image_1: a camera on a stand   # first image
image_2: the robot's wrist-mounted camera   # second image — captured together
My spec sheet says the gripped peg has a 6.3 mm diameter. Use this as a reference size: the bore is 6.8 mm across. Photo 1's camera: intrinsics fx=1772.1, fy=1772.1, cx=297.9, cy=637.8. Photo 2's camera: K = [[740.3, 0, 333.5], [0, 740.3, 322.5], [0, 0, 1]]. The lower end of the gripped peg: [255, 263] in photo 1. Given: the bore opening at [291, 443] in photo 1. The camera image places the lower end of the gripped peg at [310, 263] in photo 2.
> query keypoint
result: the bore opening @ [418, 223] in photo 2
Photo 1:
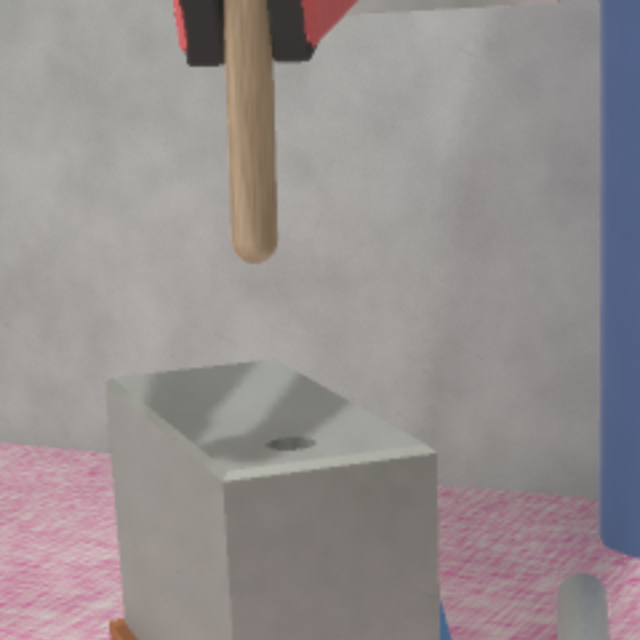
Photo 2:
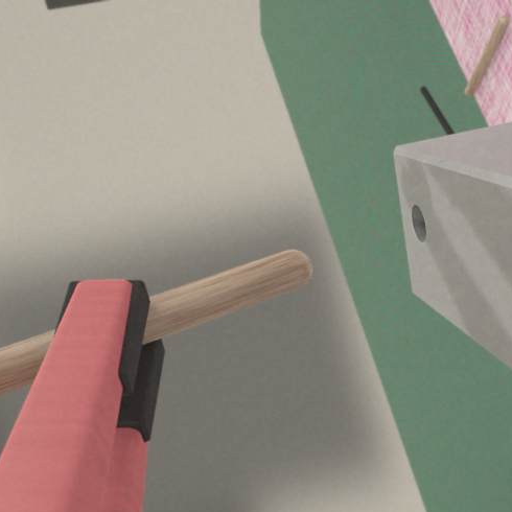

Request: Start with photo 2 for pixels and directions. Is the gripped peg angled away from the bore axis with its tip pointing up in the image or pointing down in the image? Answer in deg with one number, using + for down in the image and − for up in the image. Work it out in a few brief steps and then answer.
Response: Tip at [310, 263]
30 mm back along its center line: [126, 328]
If it were straight, that would be at [120, 307]
The difference has a component of 20.5 px down in the image
At about 6.69 px/mm, that's 20.5 / 6.69 = 3.1 mm
Its back end leans asin(3.1 / 30) = 6° that way, so its tip points up in the image
Answer: -6
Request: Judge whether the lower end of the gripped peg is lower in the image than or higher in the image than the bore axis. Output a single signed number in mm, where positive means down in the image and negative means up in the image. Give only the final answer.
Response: 2.3
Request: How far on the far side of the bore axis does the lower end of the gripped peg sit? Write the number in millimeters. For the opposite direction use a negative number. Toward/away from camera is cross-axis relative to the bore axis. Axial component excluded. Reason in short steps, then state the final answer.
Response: Photo 2: tip at [310, 263], bore at [418, 223]
Photo 1: tip at [255, 263], bore at [291, 443]
Let g be the gap along the axis, d the offset away from photo 2's camera, and s the offset downward in photo 2
s ≈ 2.3 mm
In photo 2 it looks 18.1 mm out along the axis: 0.95 g + 0.31 d = 18.1
In photo 1 it looks -3.6 mm across the axis (right is positive): 0.55 d + 0.83 s = -3.6
Solving: g = 22.3 mm, d = -10.0 mm
Answer: -10.0
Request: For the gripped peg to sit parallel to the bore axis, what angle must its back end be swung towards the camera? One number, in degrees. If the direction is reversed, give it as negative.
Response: -7
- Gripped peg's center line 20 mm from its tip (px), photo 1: [250, 108]
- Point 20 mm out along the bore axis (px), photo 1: [284, 292]
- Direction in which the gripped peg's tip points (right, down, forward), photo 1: [0.03, 0.98, 0.20]
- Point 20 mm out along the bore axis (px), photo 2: [310, 248]
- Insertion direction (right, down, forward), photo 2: [0.95, -0.24, 0.18]
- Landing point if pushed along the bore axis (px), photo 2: [440, 232]
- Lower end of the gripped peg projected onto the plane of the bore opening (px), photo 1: [264, 427]
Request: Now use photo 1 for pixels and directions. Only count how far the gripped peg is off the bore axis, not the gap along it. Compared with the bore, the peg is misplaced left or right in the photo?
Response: Left
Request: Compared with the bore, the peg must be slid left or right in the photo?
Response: Right
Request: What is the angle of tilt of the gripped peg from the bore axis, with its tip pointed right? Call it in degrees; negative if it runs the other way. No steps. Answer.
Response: -1
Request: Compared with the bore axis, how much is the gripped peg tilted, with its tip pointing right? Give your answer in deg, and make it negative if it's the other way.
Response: -1
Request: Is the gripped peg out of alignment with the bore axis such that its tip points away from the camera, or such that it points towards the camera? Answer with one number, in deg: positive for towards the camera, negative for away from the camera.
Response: 9
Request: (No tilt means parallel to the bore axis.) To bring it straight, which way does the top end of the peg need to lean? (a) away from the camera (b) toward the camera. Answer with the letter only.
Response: b
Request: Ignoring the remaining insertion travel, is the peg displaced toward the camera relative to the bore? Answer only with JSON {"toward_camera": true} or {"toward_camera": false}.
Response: {"toward_camera": false}
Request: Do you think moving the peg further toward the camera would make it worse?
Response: No
